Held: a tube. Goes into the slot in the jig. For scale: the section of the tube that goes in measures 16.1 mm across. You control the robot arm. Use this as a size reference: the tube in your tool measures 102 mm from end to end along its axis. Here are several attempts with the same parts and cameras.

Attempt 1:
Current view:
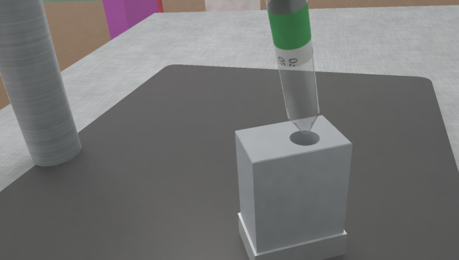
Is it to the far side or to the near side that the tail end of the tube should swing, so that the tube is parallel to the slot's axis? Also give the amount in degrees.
far side, 18°
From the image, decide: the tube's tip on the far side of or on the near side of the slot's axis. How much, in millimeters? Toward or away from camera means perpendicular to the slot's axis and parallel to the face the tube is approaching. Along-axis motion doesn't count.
near side, 13.1 mm
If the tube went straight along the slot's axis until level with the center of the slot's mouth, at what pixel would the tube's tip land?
[305, 150]

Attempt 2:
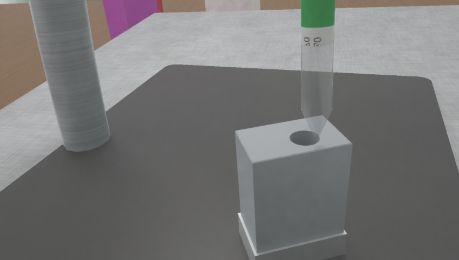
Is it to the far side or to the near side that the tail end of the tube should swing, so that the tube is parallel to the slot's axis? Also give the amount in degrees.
near side, 6°
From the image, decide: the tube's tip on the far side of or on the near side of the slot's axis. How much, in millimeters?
near side, 6.0 mm
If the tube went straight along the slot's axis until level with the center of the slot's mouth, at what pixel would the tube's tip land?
[315, 143]

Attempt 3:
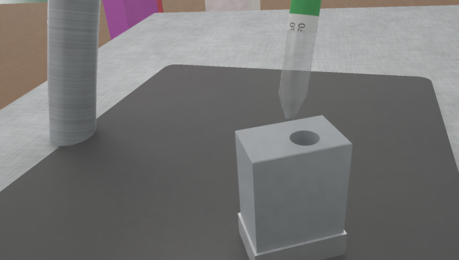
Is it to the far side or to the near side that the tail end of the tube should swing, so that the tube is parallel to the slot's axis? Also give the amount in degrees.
near side, 14°
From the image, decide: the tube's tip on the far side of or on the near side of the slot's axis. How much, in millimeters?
far side, 7.8 mm
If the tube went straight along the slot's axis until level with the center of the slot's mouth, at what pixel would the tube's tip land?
[288, 130]

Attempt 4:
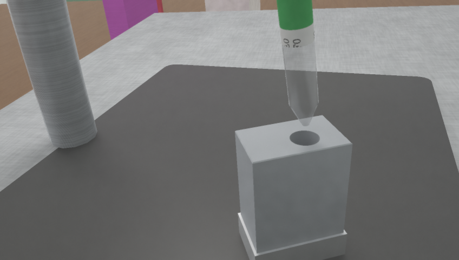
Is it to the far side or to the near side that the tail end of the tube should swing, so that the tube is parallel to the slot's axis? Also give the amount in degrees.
far side, 6°
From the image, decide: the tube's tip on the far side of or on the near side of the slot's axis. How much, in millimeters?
0.0 mm
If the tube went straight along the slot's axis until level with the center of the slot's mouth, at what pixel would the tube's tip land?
[305, 137]

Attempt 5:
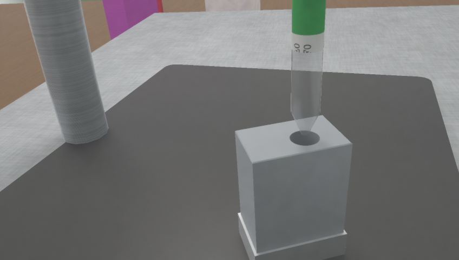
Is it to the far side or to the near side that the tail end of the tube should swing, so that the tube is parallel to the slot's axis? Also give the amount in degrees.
0°
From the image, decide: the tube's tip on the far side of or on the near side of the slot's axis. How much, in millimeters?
0.0 mm
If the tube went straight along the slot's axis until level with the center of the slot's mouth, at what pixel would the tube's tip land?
[304, 137]

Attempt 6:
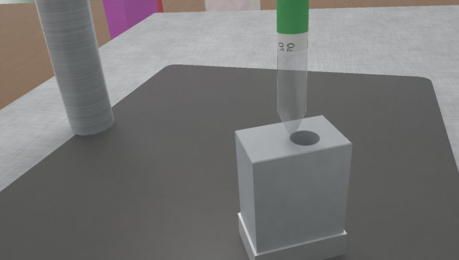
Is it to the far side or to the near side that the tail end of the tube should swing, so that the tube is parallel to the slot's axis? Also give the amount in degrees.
near side, 4°
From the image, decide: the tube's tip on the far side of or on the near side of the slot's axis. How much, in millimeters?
far side, 1.7 mm
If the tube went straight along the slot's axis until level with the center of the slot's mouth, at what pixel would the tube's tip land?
[291, 136]

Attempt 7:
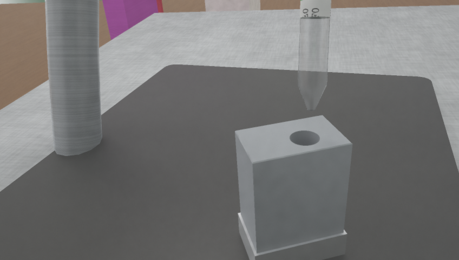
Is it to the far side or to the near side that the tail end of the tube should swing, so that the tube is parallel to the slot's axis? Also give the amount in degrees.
near side, 18°
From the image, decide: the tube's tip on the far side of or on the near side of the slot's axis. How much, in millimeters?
far side, 4.6 mm
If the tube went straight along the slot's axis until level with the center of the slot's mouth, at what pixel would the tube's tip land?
[310, 134]

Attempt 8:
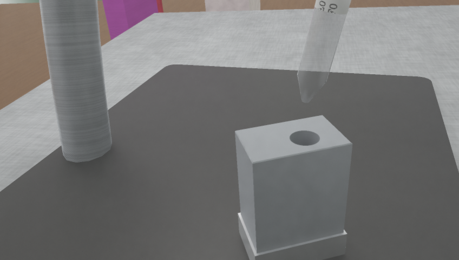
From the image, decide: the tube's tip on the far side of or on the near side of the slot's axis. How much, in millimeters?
far side, 2.4 mm
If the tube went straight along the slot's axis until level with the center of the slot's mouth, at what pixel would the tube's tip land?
[304, 135]
